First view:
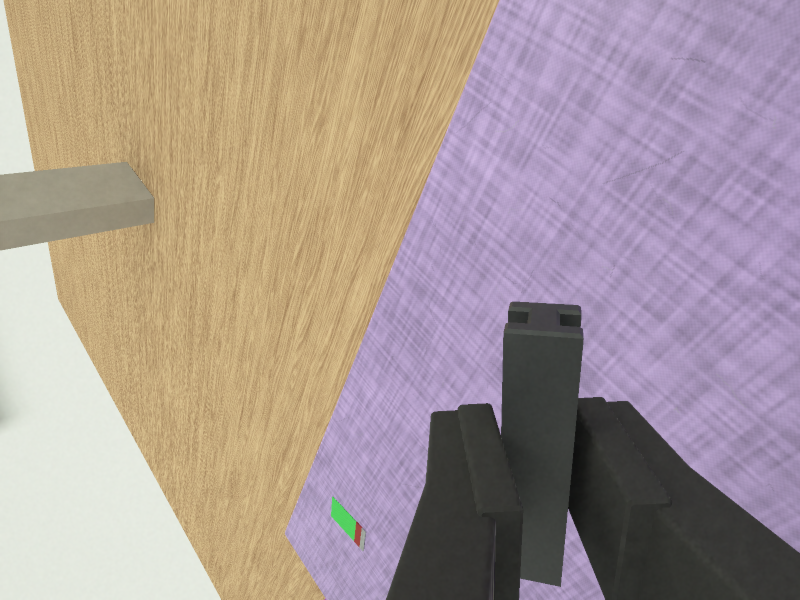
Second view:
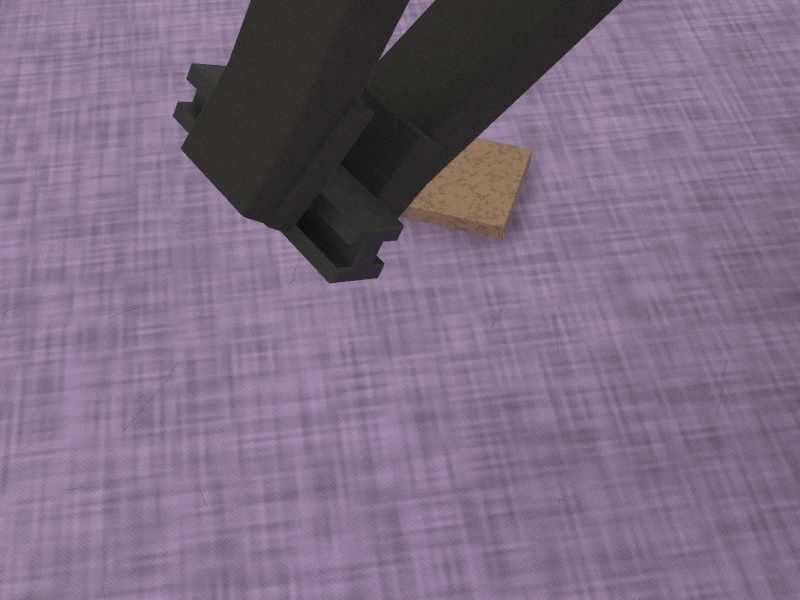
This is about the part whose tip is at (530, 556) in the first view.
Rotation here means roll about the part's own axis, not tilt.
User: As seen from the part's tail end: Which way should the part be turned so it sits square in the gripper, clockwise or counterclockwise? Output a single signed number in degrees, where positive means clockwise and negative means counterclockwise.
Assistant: -17
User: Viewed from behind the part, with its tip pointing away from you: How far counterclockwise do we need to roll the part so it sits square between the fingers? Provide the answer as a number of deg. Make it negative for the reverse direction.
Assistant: +17
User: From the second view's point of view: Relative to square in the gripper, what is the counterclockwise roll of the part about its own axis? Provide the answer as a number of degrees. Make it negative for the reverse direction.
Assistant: +17
